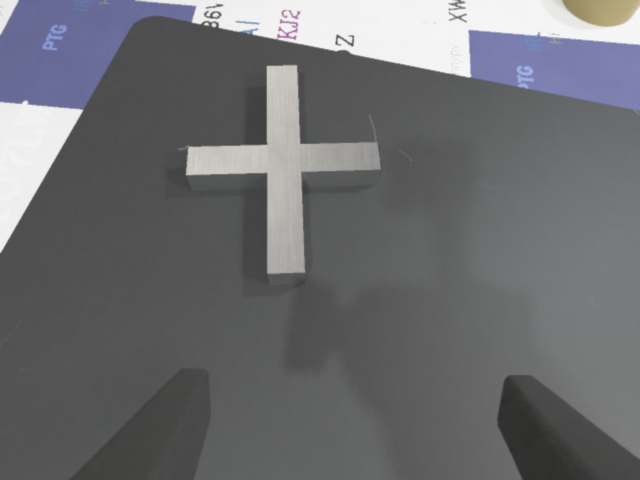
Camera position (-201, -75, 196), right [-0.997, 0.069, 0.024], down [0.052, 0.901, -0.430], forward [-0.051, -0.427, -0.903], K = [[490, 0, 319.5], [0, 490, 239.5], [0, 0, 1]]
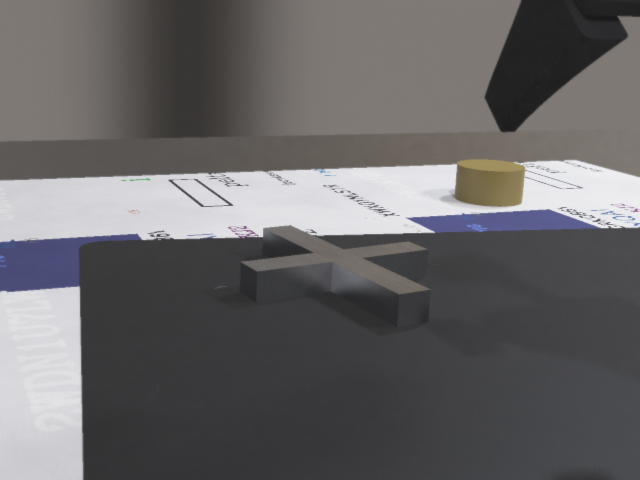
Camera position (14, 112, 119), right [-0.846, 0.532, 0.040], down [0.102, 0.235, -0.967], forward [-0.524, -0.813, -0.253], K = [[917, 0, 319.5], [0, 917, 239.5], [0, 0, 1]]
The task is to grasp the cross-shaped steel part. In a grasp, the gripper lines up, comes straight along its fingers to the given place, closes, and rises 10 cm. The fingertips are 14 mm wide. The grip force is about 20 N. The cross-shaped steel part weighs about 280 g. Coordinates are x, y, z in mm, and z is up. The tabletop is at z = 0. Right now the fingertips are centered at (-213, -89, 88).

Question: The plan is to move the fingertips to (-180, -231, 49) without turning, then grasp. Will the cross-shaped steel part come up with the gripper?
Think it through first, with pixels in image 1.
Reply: Open fingertips: (155, 50) and (309, 54)
Their height above the table: 49 mm
Way in: clear.
Between the pads: nothing. They close 44 mm short of it.
Answer: No

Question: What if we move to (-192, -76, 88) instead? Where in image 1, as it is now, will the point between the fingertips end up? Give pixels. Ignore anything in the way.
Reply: (261, 472)

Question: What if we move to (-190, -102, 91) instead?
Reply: (248, 337)

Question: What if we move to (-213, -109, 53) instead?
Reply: (338, 343)

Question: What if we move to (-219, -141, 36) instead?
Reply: (345, 263)
